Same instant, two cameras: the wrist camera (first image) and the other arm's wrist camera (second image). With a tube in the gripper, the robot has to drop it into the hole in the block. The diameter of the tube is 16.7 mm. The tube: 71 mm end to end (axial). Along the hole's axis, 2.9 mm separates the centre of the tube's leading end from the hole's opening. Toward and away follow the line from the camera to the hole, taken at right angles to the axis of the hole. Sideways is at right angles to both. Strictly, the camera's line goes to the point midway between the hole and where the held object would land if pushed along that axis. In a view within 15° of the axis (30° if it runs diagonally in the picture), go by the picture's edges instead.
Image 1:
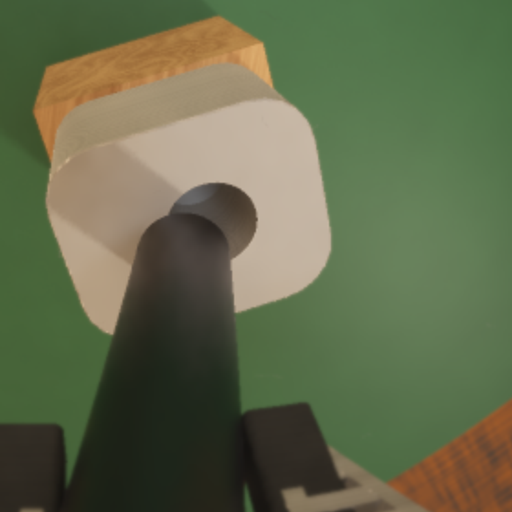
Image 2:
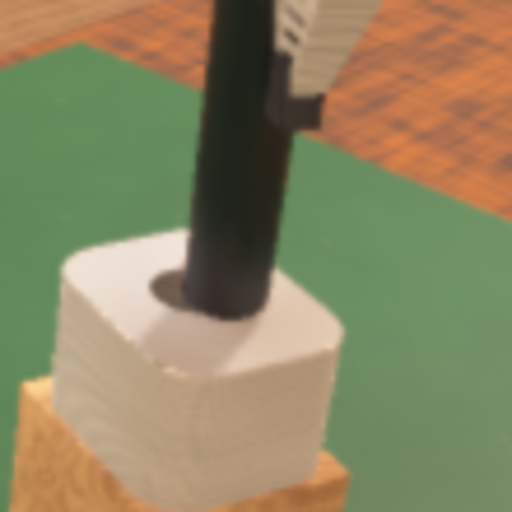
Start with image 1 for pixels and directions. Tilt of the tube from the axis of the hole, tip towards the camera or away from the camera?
Away
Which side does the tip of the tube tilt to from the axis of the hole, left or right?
Right
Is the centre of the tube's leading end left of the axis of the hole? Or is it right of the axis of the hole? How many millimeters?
Left, 7 mm
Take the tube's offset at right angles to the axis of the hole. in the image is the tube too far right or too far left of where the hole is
too far left
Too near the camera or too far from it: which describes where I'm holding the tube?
Too far from it.
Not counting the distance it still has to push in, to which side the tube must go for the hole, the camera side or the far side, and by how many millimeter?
To the camera side, 2 mm.
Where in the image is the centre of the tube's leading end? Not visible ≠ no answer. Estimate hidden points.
[183, 256]
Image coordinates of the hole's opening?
[212, 225]
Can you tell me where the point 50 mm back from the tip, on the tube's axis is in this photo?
[163, 444]
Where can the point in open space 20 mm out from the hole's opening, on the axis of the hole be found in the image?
[236, 284]
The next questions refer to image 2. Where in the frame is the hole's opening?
[192, 290]
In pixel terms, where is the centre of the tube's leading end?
[225, 290]
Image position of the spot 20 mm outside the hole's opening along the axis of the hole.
[206, 198]
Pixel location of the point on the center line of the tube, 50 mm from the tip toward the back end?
[254, 73]
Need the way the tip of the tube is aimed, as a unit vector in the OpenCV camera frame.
[-0.04, 0.76, 0.64]
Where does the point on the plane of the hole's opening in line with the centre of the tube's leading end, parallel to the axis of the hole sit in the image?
[223, 304]
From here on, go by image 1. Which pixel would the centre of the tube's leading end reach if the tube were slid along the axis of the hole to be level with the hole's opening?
[181, 248]
